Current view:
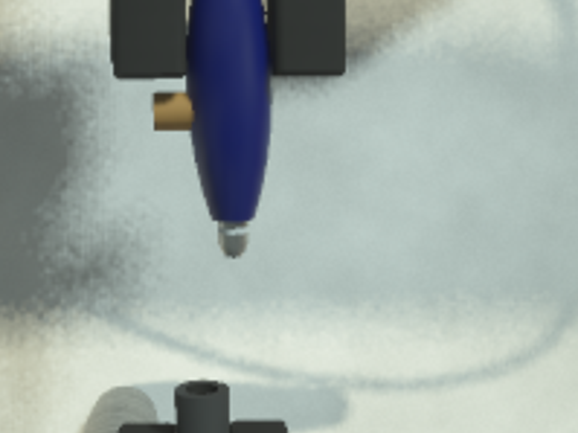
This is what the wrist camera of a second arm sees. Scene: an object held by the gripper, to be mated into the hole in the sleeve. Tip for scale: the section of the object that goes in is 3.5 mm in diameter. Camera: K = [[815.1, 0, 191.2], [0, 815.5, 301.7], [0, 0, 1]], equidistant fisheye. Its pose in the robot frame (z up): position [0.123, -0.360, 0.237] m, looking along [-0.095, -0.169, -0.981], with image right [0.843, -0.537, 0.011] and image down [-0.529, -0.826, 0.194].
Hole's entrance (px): (201, 388)
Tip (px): (233, 255)
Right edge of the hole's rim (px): (218, 388)
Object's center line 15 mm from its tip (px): (230, 124)
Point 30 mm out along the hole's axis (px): (196, 136)
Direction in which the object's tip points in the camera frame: [0.04, 0.95, 0.32]
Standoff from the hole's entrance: 16.3 mm
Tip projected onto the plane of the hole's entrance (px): (235, 389)
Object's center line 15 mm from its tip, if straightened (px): (231, 124)
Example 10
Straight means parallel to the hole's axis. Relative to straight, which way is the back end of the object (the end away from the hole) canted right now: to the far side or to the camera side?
Camera side
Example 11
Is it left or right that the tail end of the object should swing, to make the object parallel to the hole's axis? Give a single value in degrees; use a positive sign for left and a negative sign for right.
-1
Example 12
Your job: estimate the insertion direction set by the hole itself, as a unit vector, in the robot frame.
[-0.52, -0.86, -0.05]
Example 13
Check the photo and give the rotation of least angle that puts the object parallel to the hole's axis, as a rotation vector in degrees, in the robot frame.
[-4, 3, -1]
